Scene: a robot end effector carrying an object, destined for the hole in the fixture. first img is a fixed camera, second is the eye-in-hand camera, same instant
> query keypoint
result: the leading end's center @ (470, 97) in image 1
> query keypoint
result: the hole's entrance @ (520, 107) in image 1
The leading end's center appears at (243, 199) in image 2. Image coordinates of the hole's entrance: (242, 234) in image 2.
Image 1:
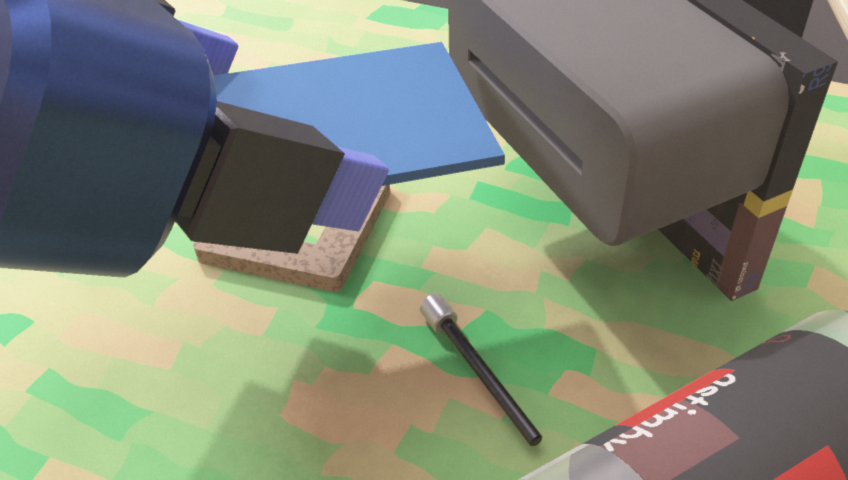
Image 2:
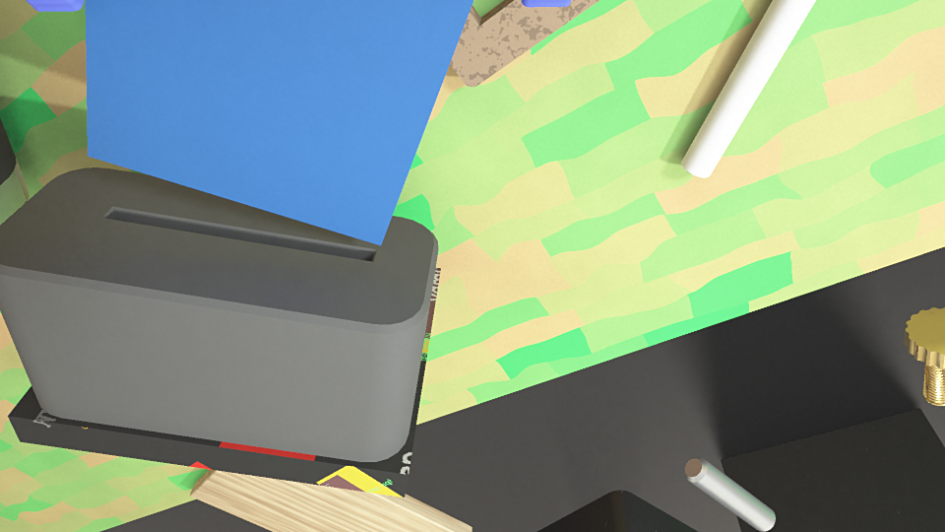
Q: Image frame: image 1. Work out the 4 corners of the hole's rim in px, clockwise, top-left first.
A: (468, 50), (581, 161), (580, 173), (468, 60)
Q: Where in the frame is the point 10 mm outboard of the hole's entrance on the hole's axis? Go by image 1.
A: (492, 116)
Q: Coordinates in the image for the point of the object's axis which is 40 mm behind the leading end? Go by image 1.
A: (341, 118)
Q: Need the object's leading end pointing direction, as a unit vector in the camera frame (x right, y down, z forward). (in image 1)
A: [0.97, -0.18, 0.17]
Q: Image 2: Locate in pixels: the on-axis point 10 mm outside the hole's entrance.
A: (239, 201)
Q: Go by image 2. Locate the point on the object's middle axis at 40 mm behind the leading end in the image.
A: (272, 39)
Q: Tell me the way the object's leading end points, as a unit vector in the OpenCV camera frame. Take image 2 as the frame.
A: [-0.36, 0.70, 0.62]
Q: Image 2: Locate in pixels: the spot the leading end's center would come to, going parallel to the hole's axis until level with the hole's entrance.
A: (247, 252)
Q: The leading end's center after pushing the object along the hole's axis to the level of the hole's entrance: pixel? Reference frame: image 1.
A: (515, 82)
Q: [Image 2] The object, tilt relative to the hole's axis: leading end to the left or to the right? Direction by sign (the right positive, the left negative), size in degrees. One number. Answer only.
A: -11
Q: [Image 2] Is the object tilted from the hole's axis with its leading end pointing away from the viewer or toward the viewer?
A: away
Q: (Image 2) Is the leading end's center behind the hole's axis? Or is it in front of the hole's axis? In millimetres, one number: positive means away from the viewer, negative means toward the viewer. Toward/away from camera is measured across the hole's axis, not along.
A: -7.7
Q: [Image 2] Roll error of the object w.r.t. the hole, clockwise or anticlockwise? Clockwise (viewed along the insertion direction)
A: anticlockwise
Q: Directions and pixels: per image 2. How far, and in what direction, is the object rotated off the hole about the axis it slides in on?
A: 3 degrees counterclockwise
